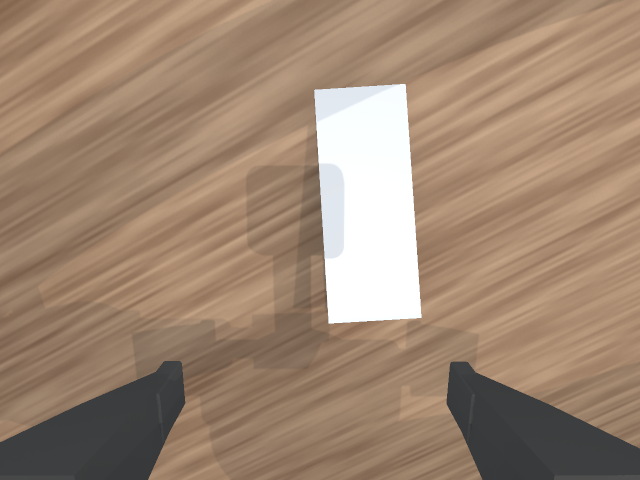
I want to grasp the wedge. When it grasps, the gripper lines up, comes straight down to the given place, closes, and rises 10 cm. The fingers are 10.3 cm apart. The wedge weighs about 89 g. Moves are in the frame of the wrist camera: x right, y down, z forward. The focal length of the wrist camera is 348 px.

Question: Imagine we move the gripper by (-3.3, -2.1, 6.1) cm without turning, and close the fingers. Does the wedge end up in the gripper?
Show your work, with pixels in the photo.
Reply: Open fingertips: (167, 302) and (350, 302)
Their height above the table: 1.3 cm
Way in: a finger hits the wedge at (365, 320).
Answer: No
